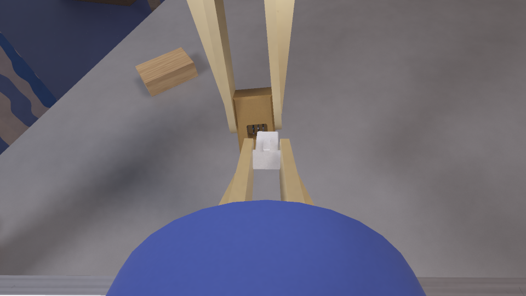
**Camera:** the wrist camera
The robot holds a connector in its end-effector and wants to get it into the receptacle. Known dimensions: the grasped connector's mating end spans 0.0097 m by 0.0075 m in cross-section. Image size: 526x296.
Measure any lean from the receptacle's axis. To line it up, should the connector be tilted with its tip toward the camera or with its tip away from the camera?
Tilt it 2° with its tip away from the camera.
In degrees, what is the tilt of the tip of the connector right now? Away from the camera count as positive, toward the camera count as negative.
-2°
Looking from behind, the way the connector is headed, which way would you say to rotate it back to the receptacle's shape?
Counterclockwise.
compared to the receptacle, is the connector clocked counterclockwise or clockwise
clockwise
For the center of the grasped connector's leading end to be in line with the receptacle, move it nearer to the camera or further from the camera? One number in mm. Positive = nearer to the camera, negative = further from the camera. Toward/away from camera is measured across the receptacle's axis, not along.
-1
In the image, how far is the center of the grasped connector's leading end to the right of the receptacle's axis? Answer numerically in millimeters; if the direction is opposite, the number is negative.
5
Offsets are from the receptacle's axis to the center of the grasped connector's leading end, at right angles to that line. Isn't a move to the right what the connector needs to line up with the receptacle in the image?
No
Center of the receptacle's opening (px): (257, 131)
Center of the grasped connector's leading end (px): (267, 138)
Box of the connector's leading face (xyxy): [257, 131, 278, 145]
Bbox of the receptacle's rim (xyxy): [246, 123, 268, 140]
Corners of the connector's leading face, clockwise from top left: (257, 131), (278, 131), (277, 145), (257, 145)
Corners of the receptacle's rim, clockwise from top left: (246, 125), (267, 123), (268, 138), (248, 140)
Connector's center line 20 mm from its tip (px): (266, 159)
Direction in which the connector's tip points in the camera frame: [0.03, -0.45, 0.89]
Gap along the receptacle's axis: 9 mm
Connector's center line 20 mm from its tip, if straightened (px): (267, 157)
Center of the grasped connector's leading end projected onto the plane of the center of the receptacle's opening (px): (267, 131)
